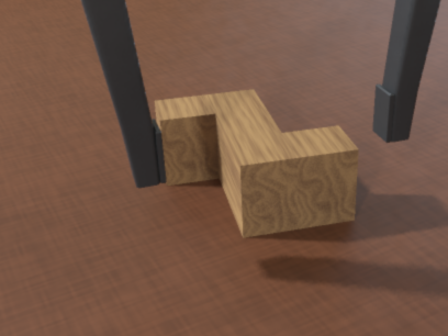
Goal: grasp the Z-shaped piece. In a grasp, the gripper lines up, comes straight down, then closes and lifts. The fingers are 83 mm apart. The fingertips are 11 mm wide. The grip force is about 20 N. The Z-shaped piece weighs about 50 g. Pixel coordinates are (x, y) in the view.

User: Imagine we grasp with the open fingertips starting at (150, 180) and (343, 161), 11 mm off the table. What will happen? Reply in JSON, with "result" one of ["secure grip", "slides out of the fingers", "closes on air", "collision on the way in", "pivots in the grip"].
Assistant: {"result": "secure grip"}
